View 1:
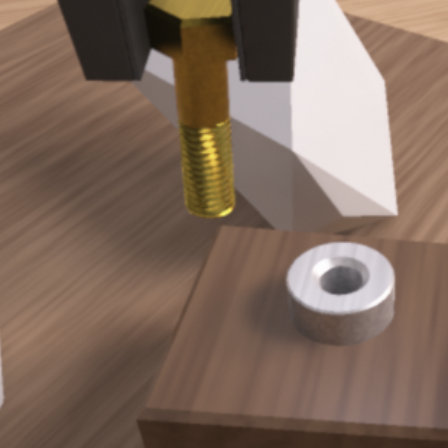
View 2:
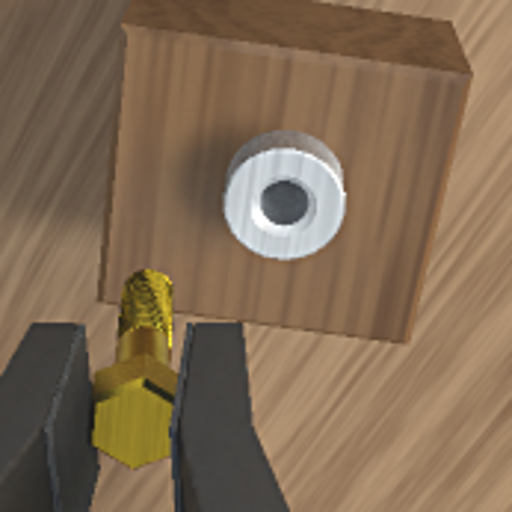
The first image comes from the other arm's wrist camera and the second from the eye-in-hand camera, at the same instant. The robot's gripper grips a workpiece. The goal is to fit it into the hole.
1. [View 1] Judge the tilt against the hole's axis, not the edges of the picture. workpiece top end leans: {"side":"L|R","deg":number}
{"side":"R","deg":4}

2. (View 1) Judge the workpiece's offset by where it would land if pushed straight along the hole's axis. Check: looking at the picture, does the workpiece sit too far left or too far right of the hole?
Too far left

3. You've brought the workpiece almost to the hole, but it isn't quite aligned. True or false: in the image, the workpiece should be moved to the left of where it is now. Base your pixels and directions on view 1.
False

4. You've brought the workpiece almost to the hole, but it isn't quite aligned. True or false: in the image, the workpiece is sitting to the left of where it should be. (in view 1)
True

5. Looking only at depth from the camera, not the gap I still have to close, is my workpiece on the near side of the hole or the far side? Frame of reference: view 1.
It's on the near side.

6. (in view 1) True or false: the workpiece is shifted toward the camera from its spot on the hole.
True

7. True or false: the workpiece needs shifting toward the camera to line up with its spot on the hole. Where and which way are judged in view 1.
False
